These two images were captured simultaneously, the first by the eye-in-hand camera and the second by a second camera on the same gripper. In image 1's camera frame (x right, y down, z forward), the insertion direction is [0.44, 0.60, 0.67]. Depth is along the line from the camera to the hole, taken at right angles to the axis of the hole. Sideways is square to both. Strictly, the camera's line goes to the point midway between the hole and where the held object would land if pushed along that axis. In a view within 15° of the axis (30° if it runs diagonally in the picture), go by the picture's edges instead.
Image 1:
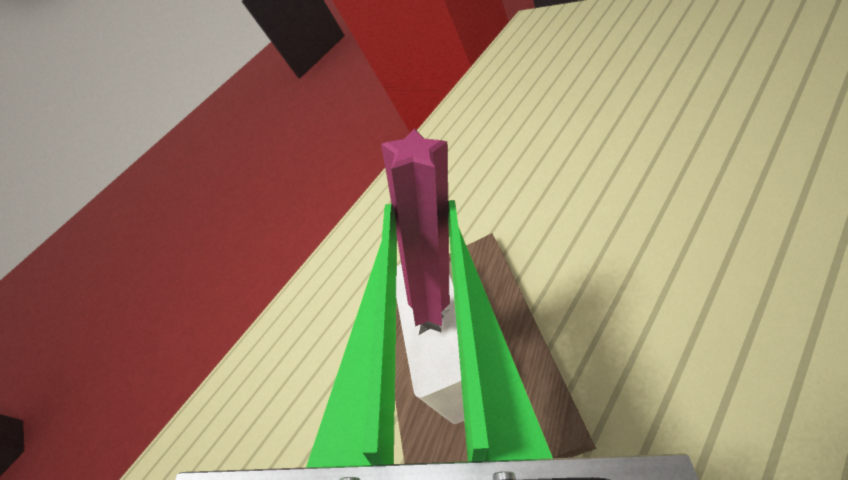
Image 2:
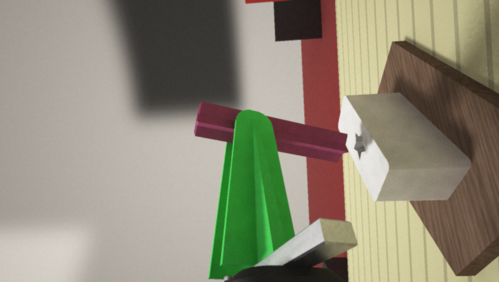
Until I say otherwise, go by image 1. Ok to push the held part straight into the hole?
No. Tilt the held part's rear end 17 degrees left and 14 degrees farther from the camera, pivoting on its tip. Turn it 5 degrees clockwise, as seen from its rear end. Move the held part 1.6 mm left and 8.8 mm farther from the camera. Then guide it straight in.
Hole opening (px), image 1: (431, 318)
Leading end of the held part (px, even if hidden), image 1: (428, 311)
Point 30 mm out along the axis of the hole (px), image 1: (407, 291)
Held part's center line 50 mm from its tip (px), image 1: (423, 253)
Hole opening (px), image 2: (359, 144)
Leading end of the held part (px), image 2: (341, 147)
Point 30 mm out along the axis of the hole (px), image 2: (320, 146)
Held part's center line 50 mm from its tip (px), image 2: (279, 134)
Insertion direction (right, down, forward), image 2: [1.00, -0.04, -0.07]
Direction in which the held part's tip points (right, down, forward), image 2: [0.95, 0.19, 0.24]
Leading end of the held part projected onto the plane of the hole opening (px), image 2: (364, 146)
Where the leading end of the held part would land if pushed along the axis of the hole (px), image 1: (441, 325)

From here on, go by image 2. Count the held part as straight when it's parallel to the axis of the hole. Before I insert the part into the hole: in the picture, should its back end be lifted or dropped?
Dropped

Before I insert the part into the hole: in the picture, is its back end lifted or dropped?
Lifted
